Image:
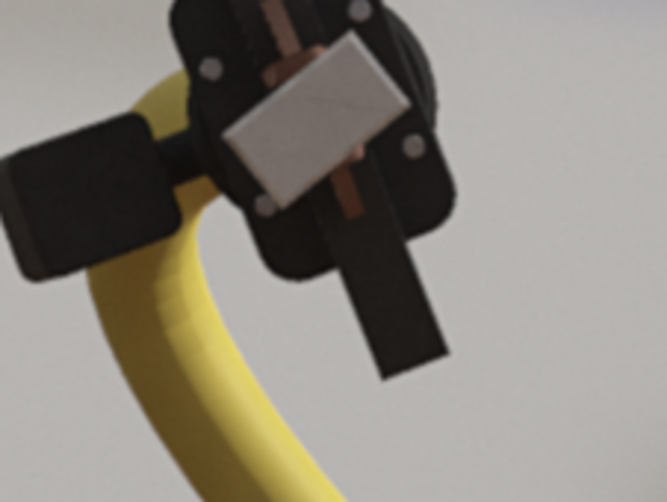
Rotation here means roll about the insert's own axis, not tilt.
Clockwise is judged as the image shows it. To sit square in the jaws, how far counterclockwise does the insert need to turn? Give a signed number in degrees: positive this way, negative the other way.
-17

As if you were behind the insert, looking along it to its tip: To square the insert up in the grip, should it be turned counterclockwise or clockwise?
Counterclockwise

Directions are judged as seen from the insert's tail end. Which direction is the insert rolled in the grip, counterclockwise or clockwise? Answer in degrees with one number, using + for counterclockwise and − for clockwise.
-17

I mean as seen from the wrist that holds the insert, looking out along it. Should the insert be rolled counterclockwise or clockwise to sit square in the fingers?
Counterclockwise
